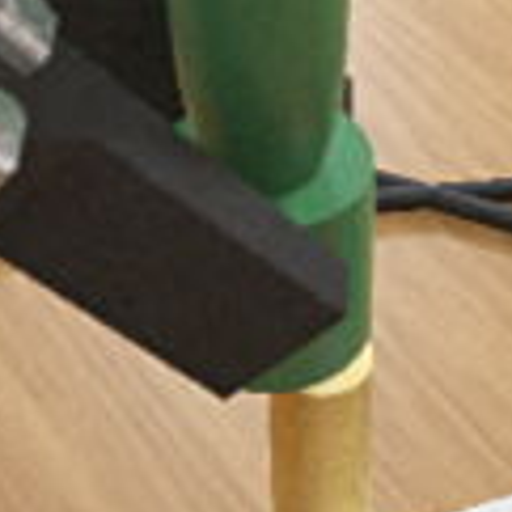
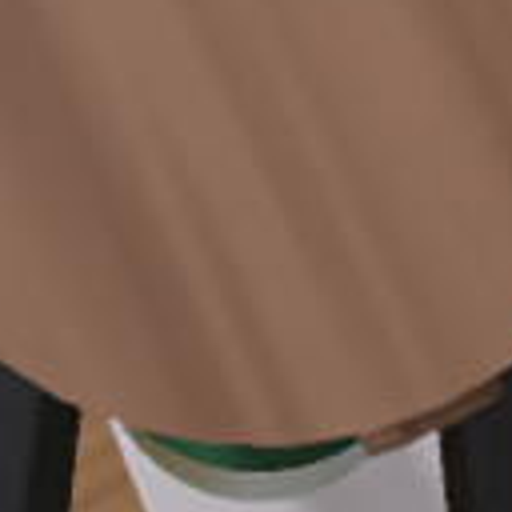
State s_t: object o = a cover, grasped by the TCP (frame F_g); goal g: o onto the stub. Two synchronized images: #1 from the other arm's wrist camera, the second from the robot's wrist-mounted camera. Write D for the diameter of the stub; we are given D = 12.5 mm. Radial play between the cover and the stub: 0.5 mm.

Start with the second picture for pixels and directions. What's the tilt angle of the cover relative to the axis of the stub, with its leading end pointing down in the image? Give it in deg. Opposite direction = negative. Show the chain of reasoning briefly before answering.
Leading end at (258, 330)
50 mm back along its center line: (258, 188)
If it were straight, that would be at (205, 189)
The difference has a component of 0.3 px up in the image
At about 19.83 px/mm, that's 0.3 / 19.83 = 0.0 mm
Its upper end leans asin(0.0 / 50) = 0° that way
Final answer: 0

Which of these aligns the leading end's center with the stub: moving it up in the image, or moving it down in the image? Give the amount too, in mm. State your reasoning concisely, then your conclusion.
Leading end at (258, 330), stub at (244, 269)
Gap along the axis ≈ 6.7 mm
Pushed straight on, it lands at (263, 343)
Its miss has a component of 74.1 px down in the image
Scale that way ≈ 13.91 px/mm
Offset = 74.1 / 13.91 = 5.3 mm
Final answer: up, 5.3 mm

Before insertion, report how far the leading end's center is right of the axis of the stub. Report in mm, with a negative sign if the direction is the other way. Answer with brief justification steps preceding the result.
Leading end at (258, 330), stub at (244, 269)
Gap along the axis ≈ 6.7 mm
Pushed straight on, it lands at (263, 343)
Its miss has a component of 18.8 px right
Scale that way ≈ 13.53 px/mm
Offset = 18.8 / 13.53 = 1.4 mm
Final answer: 1.4

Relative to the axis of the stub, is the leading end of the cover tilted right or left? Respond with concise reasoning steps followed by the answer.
Leading end at (258, 330)
50 mm back along its center line: (258, 188)
If it were straight, that would be at (205, 189)
The difference has a component of 52.3 px right
At about 19.68 px/mm, that's 52.3 / 19.68 = 2.7 mm
Its upper end leans asin(2.7 / 50) = 3° that way, so its leading end points left
Final answer: left
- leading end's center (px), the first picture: (272, 322)
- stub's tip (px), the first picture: (319, 358)
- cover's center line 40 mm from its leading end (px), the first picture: (260, 32)
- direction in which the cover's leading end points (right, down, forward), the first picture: [-0.01, 0.76, 0.65]
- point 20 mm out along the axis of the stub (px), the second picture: (226, 218)
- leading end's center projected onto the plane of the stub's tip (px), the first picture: (273, 365)
